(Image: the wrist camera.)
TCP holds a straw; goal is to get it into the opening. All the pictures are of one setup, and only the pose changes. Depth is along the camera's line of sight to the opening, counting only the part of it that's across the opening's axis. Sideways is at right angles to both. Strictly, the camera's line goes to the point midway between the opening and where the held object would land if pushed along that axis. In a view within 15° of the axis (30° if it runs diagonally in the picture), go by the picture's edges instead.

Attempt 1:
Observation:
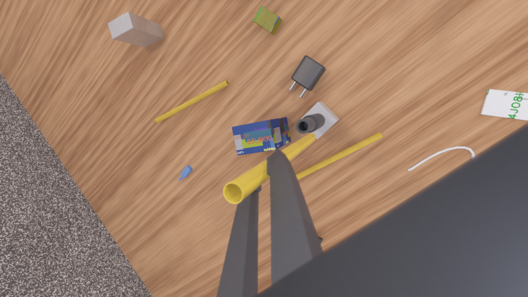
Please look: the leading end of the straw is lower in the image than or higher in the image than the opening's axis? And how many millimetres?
lower, 10 mm
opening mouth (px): (302, 126)
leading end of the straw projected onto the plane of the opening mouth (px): (312, 137)
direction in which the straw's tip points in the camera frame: [0.36, -0.17, 0.92]

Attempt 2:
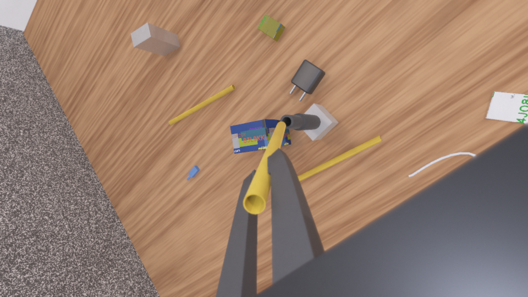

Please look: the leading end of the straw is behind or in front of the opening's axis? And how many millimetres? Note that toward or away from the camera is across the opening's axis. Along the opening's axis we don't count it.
behind, 2 mm
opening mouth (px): (286, 121)
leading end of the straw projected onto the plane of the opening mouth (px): (285, 125)
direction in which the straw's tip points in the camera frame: [0.13, -0.27, 0.95]

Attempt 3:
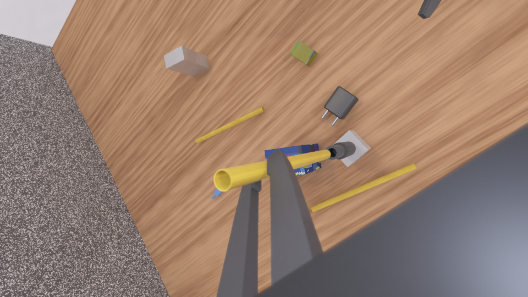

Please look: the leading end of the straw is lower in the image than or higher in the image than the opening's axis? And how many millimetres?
0 mm
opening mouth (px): (331, 152)
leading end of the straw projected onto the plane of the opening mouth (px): (331, 152)
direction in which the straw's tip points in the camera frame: [0.46, -0.04, 0.89]

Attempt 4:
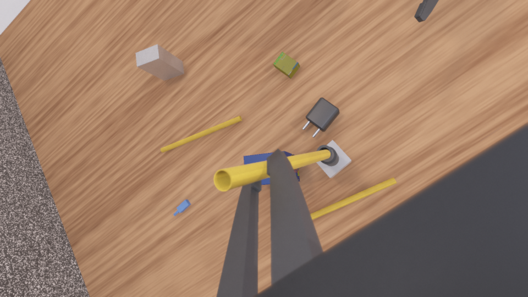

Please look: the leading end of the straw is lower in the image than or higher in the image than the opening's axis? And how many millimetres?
lower, 2 mm
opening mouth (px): (324, 152)
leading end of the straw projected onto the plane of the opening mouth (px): (326, 154)
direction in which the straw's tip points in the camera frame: [0.46, -0.04, 0.89]

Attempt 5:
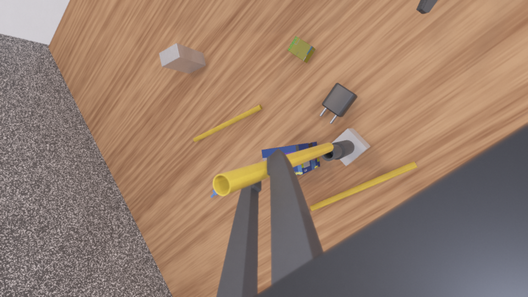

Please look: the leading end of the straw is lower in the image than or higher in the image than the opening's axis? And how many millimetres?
higher, 8 mm
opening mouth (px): (328, 153)
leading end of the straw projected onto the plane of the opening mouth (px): (332, 146)
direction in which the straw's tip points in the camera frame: [0.48, -0.09, 0.87]

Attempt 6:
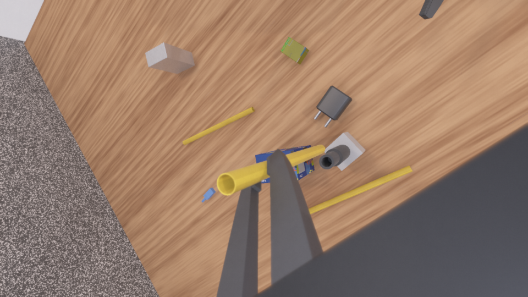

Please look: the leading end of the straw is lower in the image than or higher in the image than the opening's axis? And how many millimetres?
higher, 13 mm
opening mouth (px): (326, 161)
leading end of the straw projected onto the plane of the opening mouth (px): (321, 148)
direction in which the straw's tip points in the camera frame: [0.42, -0.08, 0.90]

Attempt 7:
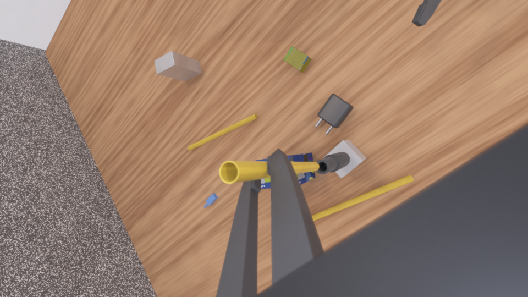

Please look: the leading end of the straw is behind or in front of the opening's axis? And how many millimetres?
behind, 5 mm
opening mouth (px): (322, 166)
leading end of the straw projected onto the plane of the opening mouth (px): (316, 165)
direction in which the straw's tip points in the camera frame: [0.38, 0.05, 0.92]

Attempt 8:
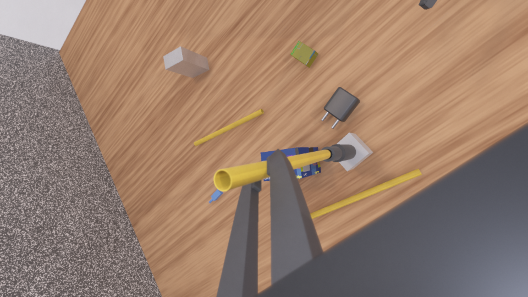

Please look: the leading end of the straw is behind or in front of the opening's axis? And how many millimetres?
0 mm
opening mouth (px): (327, 154)
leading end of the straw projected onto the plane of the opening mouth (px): (327, 154)
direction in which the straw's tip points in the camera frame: [0.46, -0.04, 0.89]
